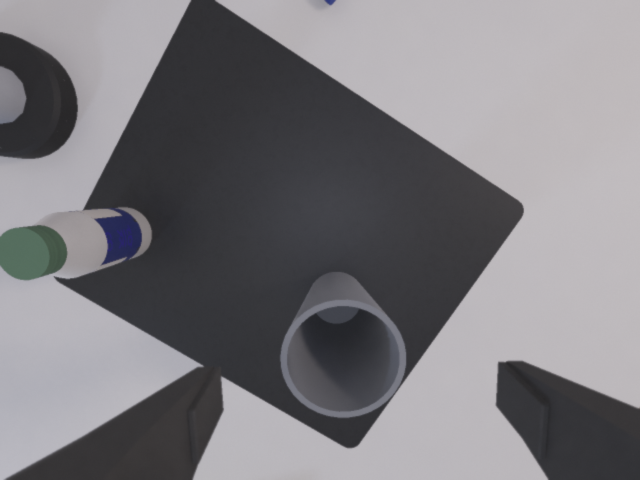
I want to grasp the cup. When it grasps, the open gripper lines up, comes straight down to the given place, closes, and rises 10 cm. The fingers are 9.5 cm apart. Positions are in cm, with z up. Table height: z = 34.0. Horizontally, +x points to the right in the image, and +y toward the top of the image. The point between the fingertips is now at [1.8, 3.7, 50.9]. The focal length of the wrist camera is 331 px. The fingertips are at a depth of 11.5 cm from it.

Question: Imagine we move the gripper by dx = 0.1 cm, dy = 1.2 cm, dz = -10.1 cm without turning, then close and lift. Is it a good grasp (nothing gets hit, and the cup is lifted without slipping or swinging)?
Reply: No
